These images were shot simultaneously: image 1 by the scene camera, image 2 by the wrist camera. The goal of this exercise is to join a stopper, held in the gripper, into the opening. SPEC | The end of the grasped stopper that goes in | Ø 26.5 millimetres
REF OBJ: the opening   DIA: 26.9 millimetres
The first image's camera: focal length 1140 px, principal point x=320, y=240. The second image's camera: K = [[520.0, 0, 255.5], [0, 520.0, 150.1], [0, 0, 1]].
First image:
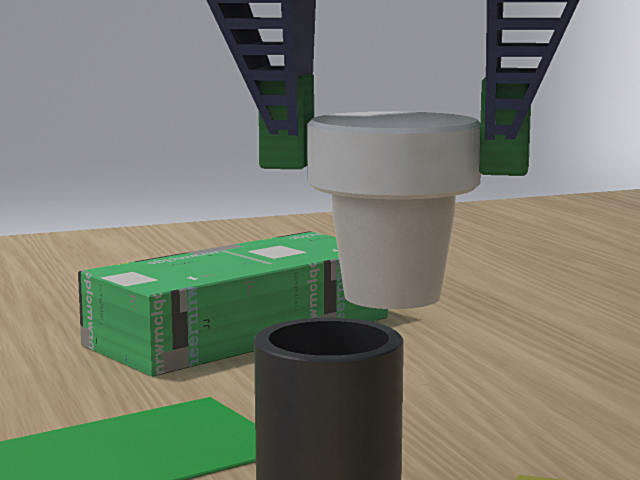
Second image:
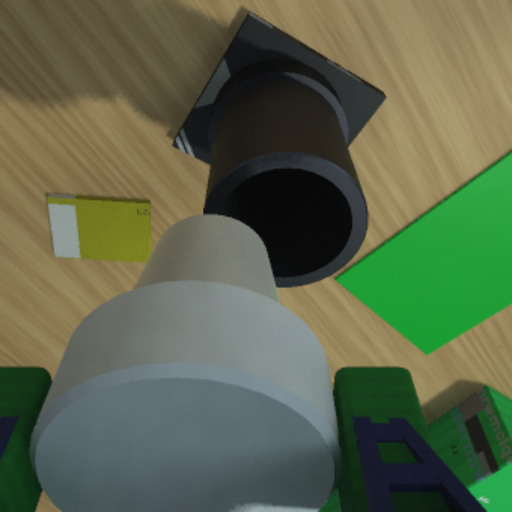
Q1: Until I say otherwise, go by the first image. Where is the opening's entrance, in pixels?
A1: x=328, y=337
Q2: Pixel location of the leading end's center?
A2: x=392, y=296
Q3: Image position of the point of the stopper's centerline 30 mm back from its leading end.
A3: x=394, y=160
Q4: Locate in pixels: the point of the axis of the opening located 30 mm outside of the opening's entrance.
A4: x=328, y=205
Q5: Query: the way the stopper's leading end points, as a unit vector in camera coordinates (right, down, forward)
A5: [0.00, 0.98, 0.20]
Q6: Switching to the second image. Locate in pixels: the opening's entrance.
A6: x=285, y=226
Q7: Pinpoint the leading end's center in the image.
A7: x=211, y=261
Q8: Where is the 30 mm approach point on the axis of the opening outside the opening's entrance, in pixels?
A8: x=295, y=345
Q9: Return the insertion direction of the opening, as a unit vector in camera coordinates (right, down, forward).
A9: [0.00, -0.47, 0.88]
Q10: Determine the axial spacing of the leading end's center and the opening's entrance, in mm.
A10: 10.0 mm
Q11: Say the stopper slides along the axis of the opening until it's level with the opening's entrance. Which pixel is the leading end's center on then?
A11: x=214, y=228
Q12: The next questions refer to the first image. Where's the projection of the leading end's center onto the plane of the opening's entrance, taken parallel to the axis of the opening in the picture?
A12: x=391, y=340
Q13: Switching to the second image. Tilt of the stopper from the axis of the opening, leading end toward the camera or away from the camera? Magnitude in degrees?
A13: 0°
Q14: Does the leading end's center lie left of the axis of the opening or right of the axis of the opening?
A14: left
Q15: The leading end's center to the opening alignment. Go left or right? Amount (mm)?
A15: right, 14.1 mm
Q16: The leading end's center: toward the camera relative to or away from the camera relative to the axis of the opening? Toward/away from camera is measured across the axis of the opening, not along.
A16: away
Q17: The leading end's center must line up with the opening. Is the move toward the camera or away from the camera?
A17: toward
